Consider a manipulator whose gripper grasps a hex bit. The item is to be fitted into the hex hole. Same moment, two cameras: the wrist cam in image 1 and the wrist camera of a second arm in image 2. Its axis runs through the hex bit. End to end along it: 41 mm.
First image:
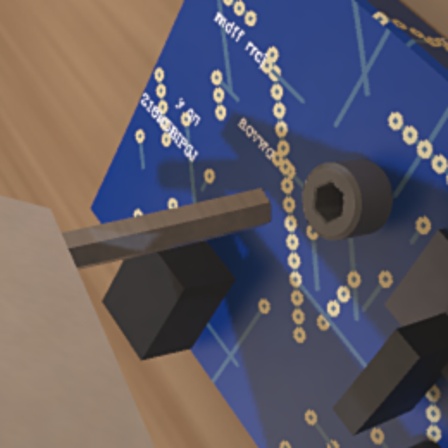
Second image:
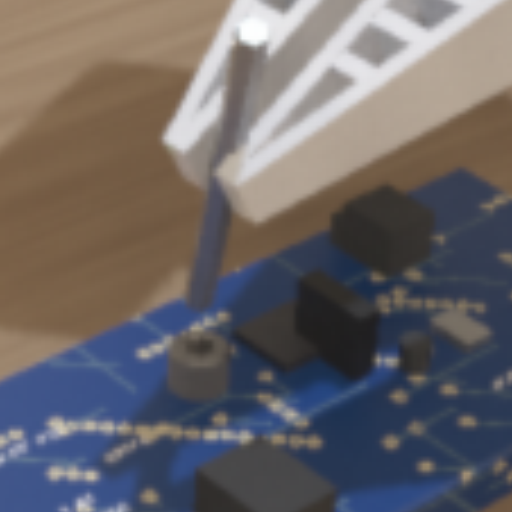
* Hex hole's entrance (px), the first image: [328, 202]
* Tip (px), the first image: [264, 206]
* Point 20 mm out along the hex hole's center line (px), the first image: [142, 227]
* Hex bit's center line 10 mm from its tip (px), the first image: [147, 234]
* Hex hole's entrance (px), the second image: [199, 345]
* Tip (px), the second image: [198, 301]
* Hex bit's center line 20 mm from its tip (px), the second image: [222, 180]
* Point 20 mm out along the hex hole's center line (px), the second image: [207, 178]
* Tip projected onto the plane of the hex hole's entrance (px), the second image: [195, 352]
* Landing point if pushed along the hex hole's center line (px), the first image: [315, 199]

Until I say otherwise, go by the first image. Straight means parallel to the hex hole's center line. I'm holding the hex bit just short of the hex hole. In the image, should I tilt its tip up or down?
Down

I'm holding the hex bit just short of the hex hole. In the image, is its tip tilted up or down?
Up

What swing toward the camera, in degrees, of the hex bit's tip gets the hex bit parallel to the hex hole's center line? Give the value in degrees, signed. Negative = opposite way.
-20.9

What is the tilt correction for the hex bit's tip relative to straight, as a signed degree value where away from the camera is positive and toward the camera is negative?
+20.9°

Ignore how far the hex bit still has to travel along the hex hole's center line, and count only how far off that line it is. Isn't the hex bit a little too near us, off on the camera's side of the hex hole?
No

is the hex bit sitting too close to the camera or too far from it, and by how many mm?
too far from the camera, 1.3 mm
